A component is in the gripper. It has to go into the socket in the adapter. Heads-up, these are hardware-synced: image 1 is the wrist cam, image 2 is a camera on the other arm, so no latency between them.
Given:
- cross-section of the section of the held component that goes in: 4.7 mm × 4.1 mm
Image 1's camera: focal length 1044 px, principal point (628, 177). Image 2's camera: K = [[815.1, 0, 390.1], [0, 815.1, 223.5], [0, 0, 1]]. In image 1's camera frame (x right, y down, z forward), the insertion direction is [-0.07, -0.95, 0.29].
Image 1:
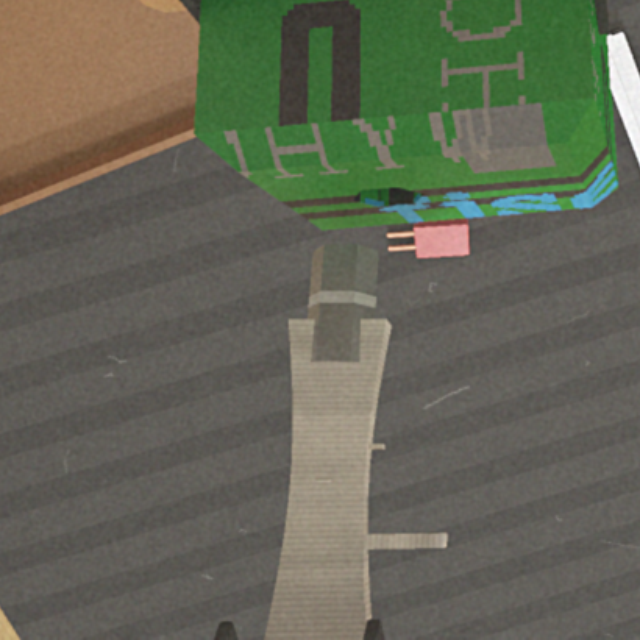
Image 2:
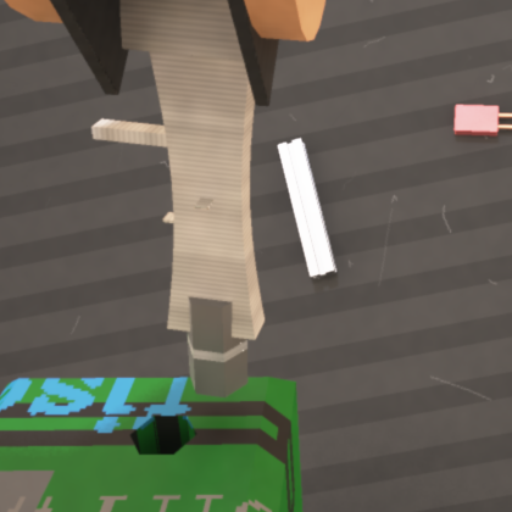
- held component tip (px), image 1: (346, 250)
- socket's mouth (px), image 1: (388, 197)
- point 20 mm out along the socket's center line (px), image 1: (389, 488)
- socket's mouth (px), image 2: (163, 434)
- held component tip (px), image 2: (218, 380)
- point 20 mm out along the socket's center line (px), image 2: (129, 199)
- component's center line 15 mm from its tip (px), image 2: (212, 210)
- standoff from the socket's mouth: 2.9 mm
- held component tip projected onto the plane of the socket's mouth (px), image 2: (221, 409)
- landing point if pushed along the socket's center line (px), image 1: (346, 212)
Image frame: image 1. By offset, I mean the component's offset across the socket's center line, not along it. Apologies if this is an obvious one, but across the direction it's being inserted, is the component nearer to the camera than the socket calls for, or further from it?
further
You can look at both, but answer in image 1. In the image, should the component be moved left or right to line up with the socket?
Right
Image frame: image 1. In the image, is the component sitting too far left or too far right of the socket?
Left
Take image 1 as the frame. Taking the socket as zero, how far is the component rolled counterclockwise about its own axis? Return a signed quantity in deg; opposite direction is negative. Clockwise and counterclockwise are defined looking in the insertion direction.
-8.7
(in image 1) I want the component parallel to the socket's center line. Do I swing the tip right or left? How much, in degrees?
3.2° left
